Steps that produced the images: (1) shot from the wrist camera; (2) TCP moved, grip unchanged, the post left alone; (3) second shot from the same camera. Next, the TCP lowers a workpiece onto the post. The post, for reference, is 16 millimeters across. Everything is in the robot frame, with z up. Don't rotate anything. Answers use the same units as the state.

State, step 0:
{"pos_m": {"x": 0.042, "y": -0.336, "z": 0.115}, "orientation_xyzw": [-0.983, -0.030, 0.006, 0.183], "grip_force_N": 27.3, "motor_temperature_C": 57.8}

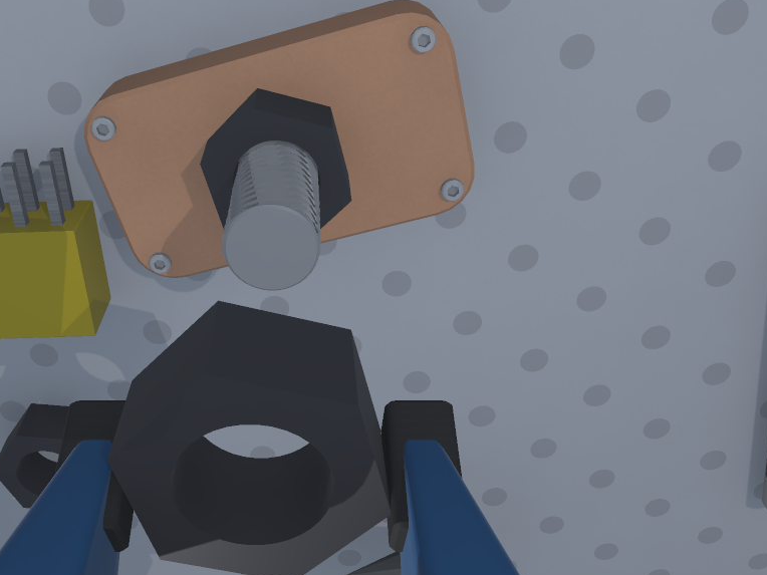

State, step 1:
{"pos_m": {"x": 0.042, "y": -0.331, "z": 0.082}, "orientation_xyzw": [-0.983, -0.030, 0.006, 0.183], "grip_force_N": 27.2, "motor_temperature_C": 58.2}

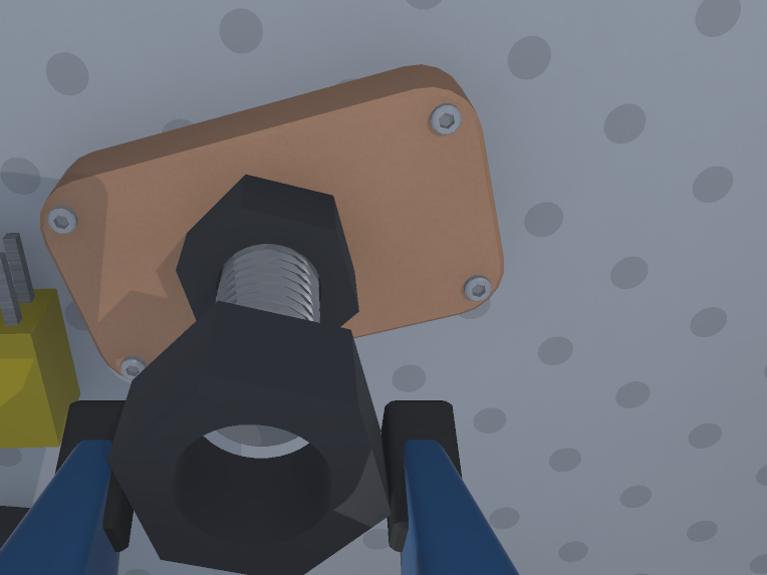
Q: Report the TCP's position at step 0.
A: {"x": 0.042, "y": -0.336, "z": 0.115}
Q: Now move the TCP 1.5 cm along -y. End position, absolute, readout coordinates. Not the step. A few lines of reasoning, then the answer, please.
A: Now at {"x": 0.042, "y": -0.331, "z": 0.082}
Move by {"x": 0.000, "y": -0.015, "z": 0.000}
x: 0.042 + 0.000 = 0.042
y: -0.331 - 0.015 = -0.346
z: 0.082 + 0.000 = 0.082
So: {"x": 0.042, "y": -0.346, "z": 0.082}
